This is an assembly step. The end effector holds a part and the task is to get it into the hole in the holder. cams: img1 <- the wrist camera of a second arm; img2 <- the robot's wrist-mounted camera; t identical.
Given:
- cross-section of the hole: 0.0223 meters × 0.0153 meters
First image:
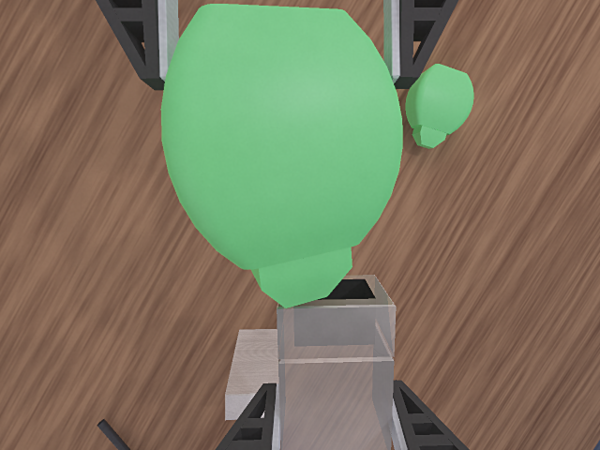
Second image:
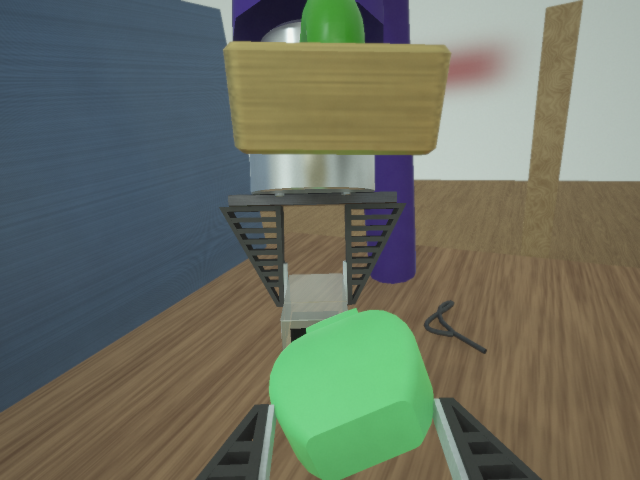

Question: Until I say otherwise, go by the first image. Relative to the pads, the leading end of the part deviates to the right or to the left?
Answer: right
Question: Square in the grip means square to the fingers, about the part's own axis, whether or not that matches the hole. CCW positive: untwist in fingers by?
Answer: -20°
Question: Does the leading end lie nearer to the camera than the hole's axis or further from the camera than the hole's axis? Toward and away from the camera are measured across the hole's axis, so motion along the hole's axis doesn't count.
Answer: nearer
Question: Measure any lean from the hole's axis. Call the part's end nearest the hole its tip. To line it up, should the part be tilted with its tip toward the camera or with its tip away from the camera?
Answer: Tilt it 6° with its tip toward the camera.
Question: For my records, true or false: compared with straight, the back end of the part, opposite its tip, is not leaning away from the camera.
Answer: True
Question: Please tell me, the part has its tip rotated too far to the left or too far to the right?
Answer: Too far to the right.
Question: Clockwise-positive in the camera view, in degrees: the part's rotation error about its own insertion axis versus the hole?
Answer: -20°
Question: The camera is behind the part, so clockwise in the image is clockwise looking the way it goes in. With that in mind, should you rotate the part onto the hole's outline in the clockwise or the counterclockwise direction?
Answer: Rotate it in the clockwise direction.
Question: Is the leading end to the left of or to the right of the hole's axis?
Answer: left
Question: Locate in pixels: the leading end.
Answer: (301, 295)
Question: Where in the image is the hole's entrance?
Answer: (332, 288)
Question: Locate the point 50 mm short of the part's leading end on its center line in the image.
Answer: (278, 86)
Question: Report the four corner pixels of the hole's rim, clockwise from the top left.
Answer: (294, 280), (364, 278), (376, 298), (293, 300)
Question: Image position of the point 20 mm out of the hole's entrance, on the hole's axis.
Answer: (332, 221)
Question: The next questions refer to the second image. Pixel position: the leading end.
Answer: (335, 323)
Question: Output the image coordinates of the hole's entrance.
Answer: (315, 342)
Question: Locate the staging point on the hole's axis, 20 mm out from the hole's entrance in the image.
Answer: (315, 373)
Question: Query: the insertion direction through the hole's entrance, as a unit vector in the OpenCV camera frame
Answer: [-0.03, -0.32, 0.95]
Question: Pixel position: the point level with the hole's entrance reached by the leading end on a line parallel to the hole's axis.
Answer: (334, 320)
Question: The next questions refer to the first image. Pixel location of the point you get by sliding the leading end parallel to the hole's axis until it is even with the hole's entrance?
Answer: (301, 306)
